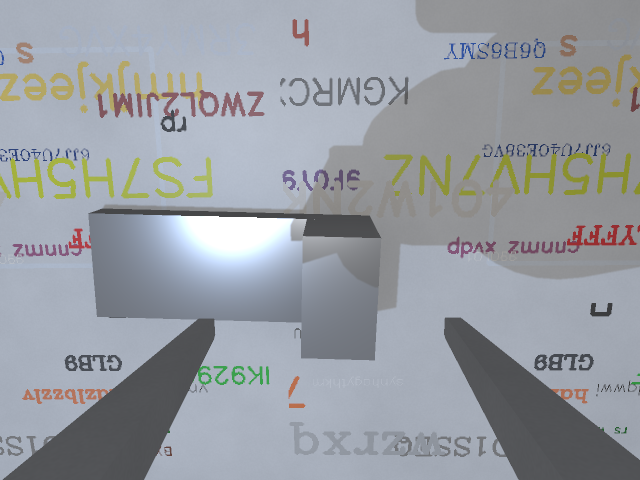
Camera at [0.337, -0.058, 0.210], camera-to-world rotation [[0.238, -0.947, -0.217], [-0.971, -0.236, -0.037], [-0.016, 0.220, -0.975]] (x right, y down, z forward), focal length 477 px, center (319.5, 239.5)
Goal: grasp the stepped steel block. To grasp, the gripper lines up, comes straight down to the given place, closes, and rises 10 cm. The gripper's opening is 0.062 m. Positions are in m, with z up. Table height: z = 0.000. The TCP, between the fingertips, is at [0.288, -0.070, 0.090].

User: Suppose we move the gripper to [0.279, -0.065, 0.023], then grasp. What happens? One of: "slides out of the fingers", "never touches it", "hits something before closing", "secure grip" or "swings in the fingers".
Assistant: secure grip

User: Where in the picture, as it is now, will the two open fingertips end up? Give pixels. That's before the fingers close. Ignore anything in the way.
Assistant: [236, 279] and [387, 278]

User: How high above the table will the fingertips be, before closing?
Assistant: 0.023 m
